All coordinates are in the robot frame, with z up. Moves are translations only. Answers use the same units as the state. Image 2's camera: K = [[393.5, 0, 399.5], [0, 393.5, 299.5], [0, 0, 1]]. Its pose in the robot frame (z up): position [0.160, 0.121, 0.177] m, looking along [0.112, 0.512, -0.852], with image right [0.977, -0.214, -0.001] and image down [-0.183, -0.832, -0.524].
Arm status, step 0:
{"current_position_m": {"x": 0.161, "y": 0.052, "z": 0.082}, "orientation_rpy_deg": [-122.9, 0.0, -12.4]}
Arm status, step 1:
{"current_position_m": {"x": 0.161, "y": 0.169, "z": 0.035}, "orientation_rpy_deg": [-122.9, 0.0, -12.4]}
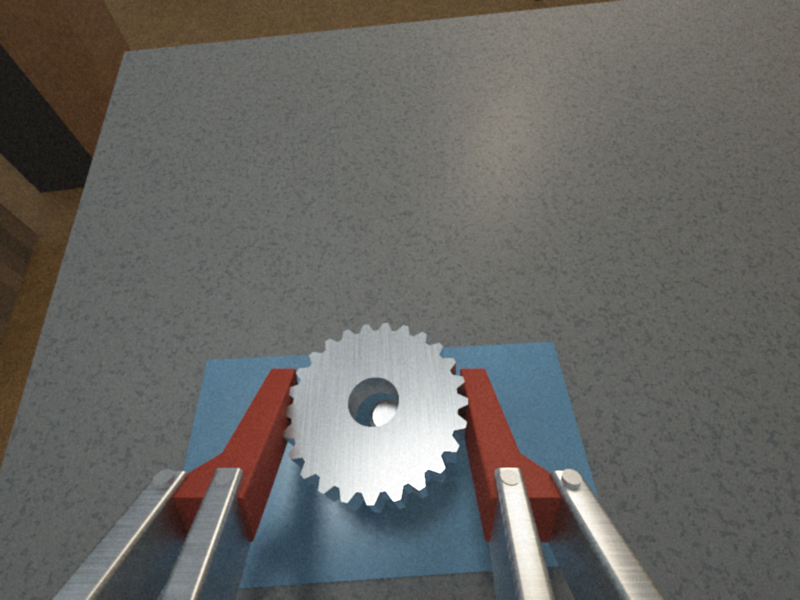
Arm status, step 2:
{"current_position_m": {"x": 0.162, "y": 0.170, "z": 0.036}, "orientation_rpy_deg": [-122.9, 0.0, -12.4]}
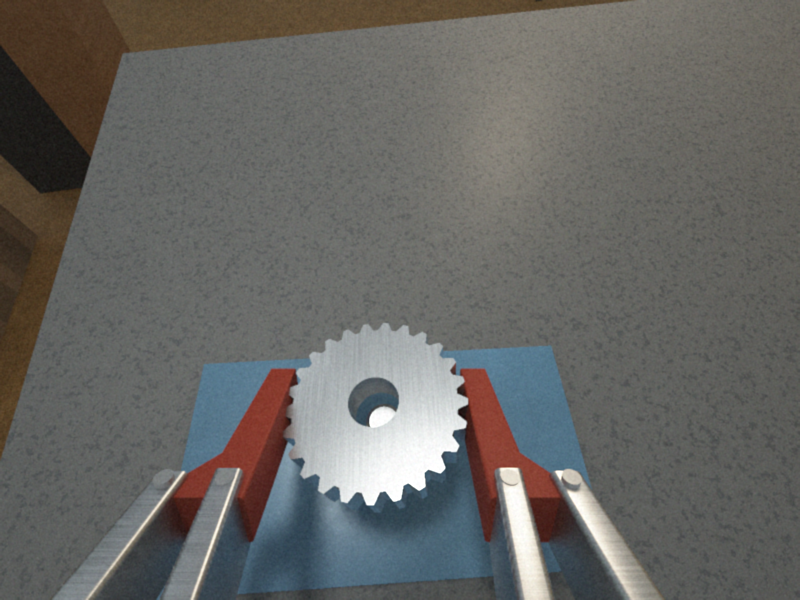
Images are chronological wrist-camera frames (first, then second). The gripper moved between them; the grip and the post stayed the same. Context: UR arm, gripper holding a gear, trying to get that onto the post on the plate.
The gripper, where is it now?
{"x": 0.162, "y": 0.170, "z": 0.036}
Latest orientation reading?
[-122.9, 0.0, -12.4]
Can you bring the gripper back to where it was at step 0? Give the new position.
{"x": 0.161, "y": 0.052, "z": 0.082}
